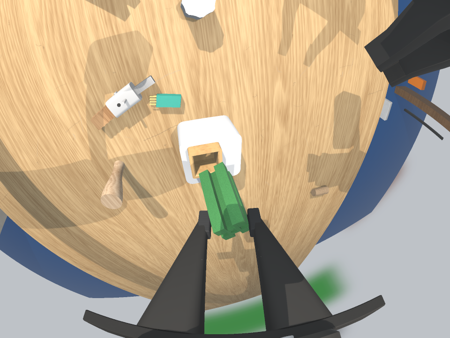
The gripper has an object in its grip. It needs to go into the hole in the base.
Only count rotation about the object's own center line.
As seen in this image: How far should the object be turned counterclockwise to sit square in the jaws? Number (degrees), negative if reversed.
-21

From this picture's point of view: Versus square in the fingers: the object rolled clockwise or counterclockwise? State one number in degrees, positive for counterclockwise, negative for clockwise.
21

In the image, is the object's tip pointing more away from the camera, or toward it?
Away

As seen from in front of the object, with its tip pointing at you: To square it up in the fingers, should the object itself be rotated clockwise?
No

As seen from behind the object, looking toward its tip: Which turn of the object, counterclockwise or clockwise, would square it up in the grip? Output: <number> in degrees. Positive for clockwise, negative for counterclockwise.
21
